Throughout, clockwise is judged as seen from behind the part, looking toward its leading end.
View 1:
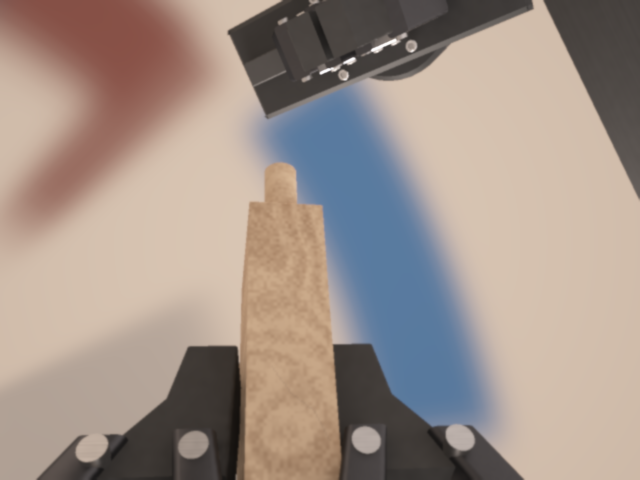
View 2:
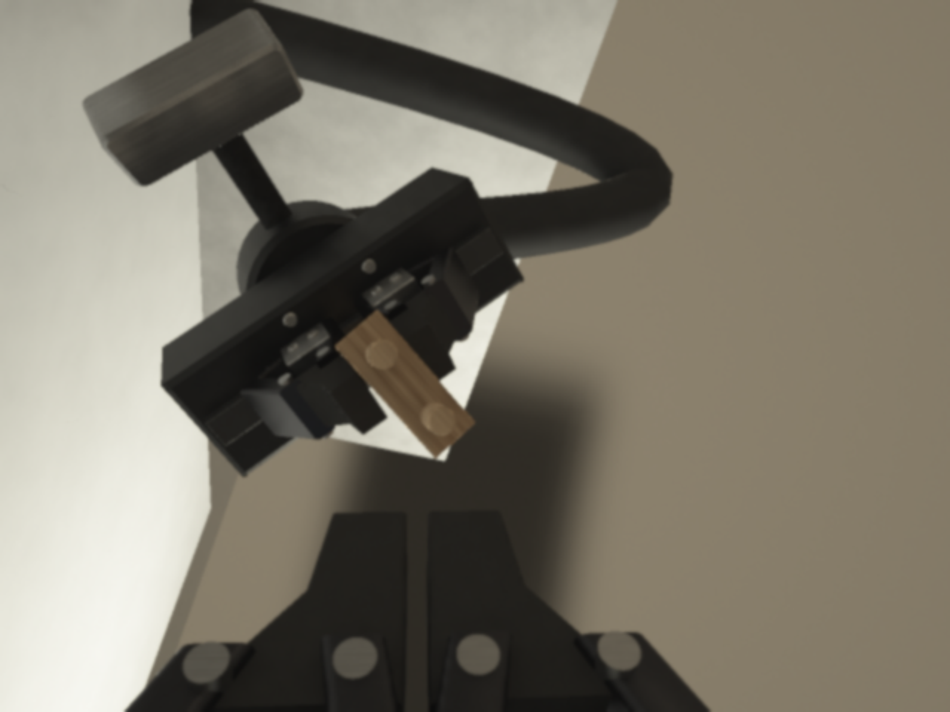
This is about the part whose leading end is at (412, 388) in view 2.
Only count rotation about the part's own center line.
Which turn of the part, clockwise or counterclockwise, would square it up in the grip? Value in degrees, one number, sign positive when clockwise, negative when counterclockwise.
-6.0
